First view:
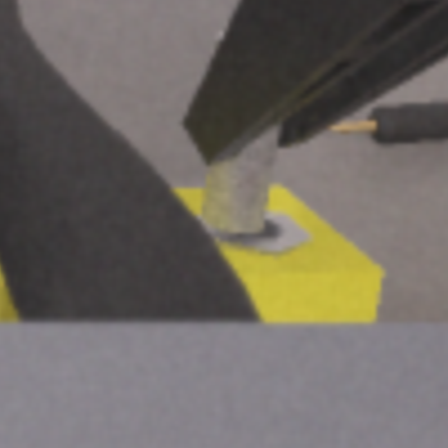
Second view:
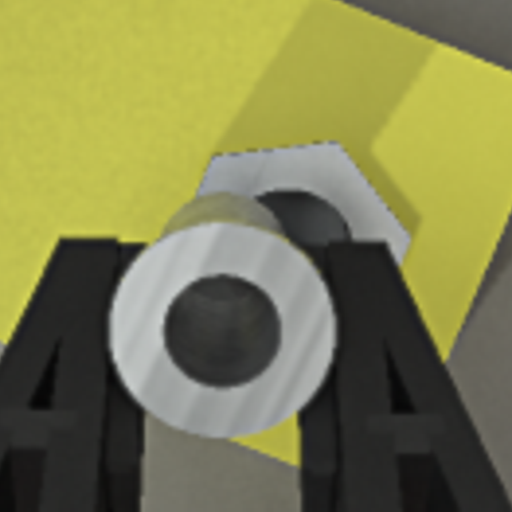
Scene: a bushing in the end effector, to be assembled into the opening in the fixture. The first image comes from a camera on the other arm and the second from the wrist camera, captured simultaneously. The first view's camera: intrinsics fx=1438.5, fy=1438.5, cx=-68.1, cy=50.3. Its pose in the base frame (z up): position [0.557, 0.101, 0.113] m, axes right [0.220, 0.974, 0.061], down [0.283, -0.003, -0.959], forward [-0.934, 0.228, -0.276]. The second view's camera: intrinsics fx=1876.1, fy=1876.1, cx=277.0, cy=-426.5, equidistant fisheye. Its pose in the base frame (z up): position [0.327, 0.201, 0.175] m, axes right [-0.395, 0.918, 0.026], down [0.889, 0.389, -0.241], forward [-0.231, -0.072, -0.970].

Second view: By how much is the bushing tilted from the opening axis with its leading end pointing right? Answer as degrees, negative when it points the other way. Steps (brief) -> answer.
Leading end at (223, 256)
30 mm back along its center line: (222, 324)
If it were straight, that would be at (222, 309)
The difference has a component of 0.3 px right
At about 15.13 px/mm, that's 0.3 / 15.13 = 0.0 mm
Its rear end leans asin(0.0 / 30) = 0° that way
Answer: 0

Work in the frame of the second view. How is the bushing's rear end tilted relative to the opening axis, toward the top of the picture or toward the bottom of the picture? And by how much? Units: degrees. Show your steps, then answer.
Leading end at (223, 256)
30 mm back along its center line: (222, 324)
If it were straight, that would be at (222, 309)
The difference has a component of 15.7 px toward the bottom of the picture
At about 14.57 px/mm, that's 15.7 / 14.57 = 1.1 mm
Its rear end leans asin(1.1 / 30) = 2° that way, so its leading end points toward the top of the picture
Answer: 2° down

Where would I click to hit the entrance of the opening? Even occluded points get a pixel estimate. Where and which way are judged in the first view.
(252, 227)

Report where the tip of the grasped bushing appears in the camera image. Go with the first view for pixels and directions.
(232, 220)

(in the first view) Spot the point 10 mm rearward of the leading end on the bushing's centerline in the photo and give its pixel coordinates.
(240, 166)

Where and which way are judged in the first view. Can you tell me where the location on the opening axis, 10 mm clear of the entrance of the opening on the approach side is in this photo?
(259, 173)

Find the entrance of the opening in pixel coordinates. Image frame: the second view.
(287, 254)

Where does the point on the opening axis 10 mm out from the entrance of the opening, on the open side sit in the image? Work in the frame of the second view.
(292, 269)

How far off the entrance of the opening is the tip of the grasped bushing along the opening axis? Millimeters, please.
2.4 mm

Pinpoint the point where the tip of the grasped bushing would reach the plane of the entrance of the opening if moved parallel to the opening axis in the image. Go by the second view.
(223, 252)

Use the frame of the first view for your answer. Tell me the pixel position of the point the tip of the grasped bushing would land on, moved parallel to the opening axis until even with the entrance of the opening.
(230, 232)
